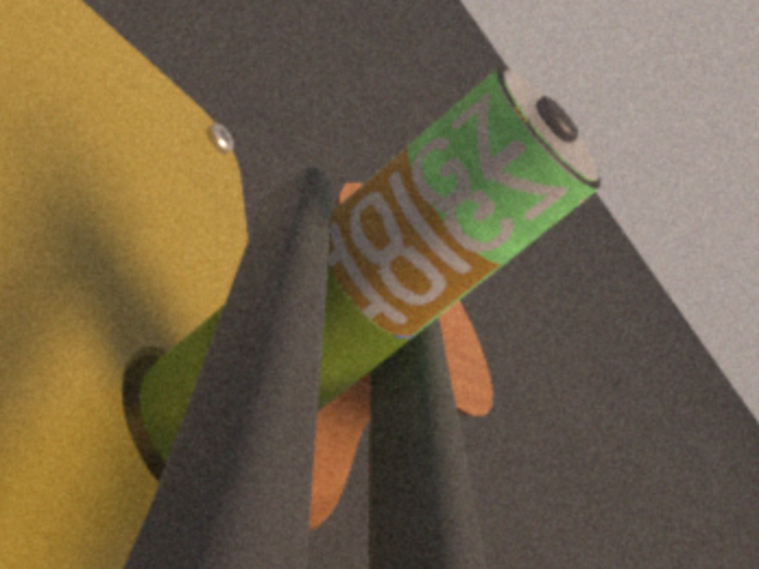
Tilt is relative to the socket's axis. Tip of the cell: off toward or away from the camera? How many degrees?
Away, 7°
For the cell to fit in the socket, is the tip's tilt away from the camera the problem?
Yes
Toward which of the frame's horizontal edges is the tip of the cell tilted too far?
Toward the bottom edge
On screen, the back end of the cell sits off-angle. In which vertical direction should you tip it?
Down
